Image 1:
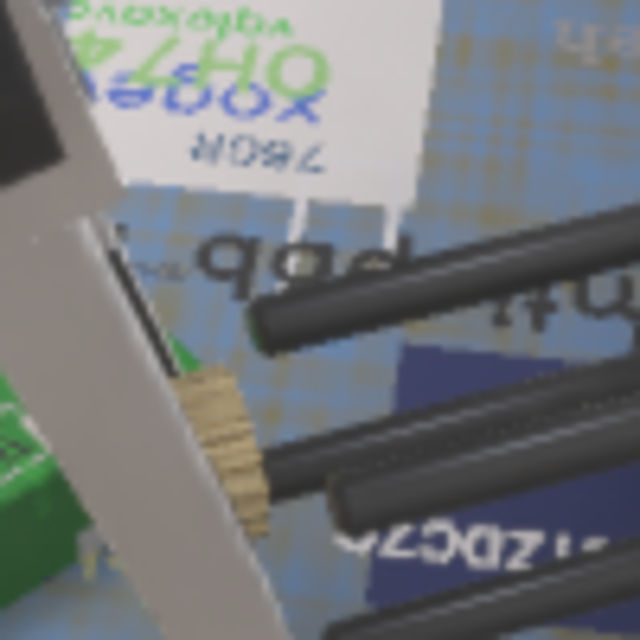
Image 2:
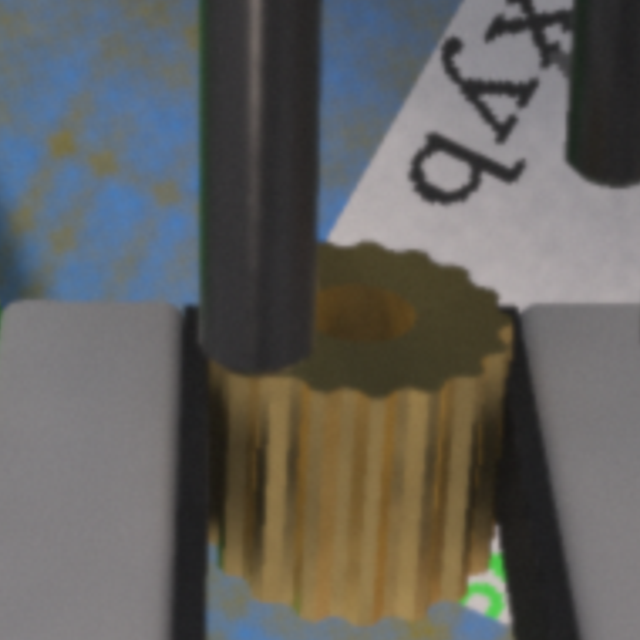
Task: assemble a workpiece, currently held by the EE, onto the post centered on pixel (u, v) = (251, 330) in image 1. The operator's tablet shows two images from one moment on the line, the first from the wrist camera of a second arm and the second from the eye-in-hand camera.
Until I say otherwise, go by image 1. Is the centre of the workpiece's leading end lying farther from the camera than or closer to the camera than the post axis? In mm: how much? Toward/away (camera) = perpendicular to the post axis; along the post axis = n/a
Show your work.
Image 1: leading end at (244, 449), post at (251, 330)
Image 2: leading end at (360, 312), post at (257, 356)
Let g be the gap along the axis, d the offset away from image 1's camera, and s the offset downward in image 1
s ≈ 11.7 mm
In image 1 it looks 3.7 mm out along the axis: 0.98 g + 0.2 d - 0.01 s = 3.7
In image 2 it looks 6.3 mm across the axis (right is positive): -0.65 d + 0.76 s = 6.3
Solving: g = 3.1 mm, d = 4.0 mm
Answer: farther, 4.0 mm

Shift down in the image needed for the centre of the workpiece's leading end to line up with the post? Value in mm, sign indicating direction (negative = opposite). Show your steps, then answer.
Leading end at (244, 449), post at (251, 330)
Gap along the axis ≈ 3.0 mm
Pushed straight on, it lands at (272, 442)
Its miss has a component of 113.8 px down in the image
Scale that way ≈ 9.73 px/mm
Offset = 113.8 / 9.73 = 11.7 mm
Answer: -11.7

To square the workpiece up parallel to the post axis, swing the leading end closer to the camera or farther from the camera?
farther
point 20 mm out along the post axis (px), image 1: (61, 377)
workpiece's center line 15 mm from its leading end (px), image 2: (348, 521)
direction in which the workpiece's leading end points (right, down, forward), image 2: [0.03, -0.96, -0.29]
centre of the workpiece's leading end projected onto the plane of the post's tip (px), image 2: (361, 268)
